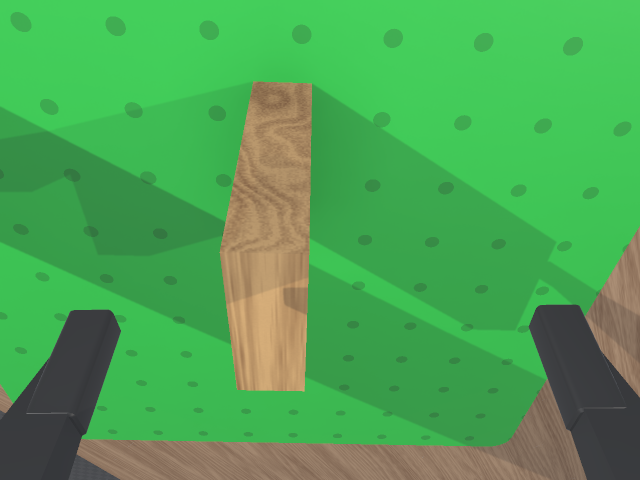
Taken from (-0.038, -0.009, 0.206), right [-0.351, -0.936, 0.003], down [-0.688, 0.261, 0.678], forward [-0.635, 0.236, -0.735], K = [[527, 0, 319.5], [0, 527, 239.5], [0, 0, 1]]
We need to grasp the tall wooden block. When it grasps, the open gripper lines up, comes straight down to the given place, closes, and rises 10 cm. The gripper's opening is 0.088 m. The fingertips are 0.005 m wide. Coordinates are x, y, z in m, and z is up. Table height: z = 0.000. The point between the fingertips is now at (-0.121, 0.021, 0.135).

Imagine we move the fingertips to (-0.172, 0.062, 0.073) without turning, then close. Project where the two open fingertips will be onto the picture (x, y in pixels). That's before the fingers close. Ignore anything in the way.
(153, 294) and (385, 292)

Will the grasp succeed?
Yes.

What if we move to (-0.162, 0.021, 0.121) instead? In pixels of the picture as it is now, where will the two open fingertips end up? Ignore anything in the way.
(219, 367) and (530, 364)

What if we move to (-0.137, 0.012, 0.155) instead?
(176, 434) and (617, 430)

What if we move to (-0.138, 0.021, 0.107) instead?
(184, 277) and (507, 273)
